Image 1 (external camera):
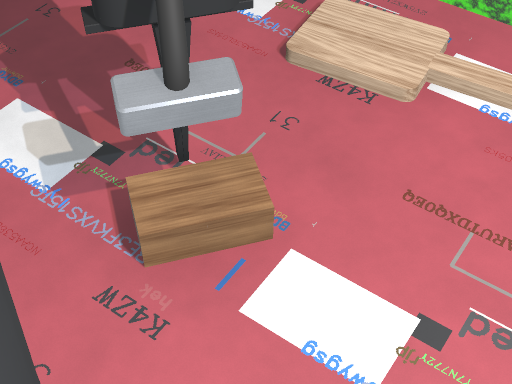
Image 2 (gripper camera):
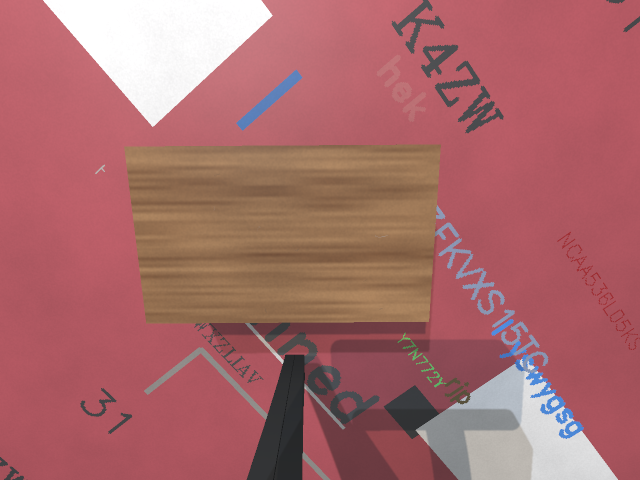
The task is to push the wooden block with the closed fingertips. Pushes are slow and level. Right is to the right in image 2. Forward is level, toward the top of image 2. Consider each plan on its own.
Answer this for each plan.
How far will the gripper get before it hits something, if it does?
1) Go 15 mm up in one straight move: All the way
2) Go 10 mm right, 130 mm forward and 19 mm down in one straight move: About 21 mm
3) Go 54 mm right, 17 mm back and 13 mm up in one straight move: All the way
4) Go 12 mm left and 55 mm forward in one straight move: About 22 mm
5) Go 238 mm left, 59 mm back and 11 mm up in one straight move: All the way
